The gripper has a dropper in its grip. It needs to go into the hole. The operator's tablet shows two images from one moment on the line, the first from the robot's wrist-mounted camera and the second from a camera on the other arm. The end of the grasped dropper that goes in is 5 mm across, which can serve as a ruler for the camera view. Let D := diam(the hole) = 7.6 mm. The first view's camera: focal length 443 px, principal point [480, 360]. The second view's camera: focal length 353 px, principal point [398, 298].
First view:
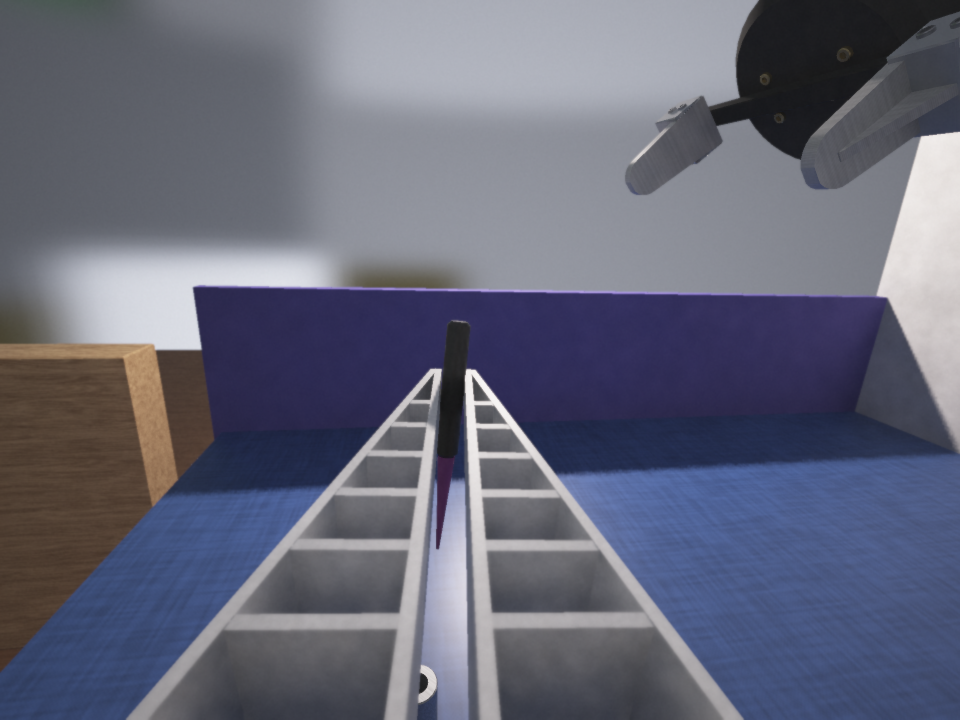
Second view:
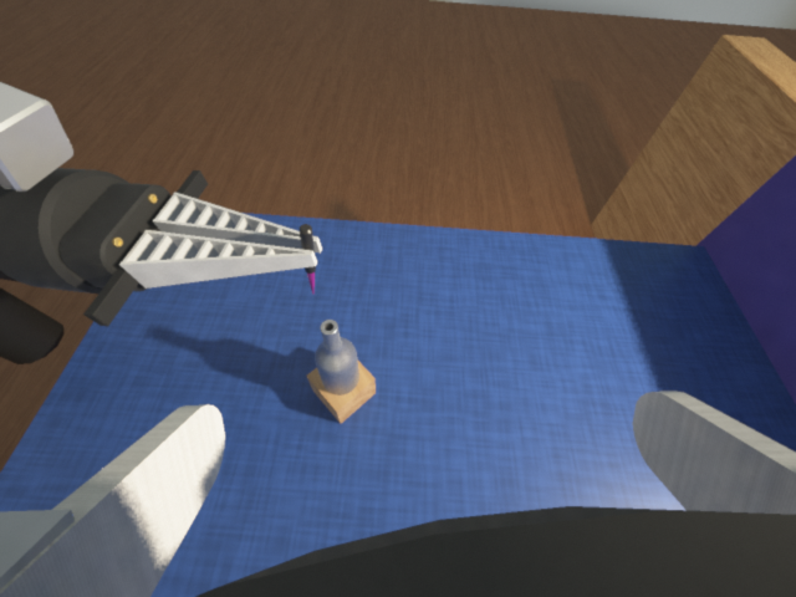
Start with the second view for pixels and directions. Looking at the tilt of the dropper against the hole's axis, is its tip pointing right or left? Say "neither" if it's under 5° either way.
neither
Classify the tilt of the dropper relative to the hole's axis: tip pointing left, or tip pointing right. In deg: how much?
4° left
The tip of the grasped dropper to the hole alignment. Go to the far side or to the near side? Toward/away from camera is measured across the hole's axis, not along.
far side
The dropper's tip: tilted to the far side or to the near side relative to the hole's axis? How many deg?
7° to the far side
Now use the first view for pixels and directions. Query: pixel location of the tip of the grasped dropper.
[437, 548]
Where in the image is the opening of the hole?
[416, 683]
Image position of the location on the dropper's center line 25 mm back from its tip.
[445, 469]
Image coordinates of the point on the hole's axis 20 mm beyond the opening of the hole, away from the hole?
[416, 636]
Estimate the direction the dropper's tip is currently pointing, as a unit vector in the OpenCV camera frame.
[-0.10, 0.98, 0.16]
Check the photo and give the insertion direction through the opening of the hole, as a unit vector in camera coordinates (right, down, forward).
[-0.03, 0.96, 0.28]
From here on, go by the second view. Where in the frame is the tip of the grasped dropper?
[313, 293]
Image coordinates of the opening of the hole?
[329, 326]
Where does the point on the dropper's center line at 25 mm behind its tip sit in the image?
[310, 273]
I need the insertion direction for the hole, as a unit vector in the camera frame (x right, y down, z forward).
[-0.05, 0.55, 0.83]
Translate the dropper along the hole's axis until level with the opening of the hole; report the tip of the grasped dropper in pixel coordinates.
[323, 333]
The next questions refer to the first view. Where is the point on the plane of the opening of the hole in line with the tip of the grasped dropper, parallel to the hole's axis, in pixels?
[436, 689]
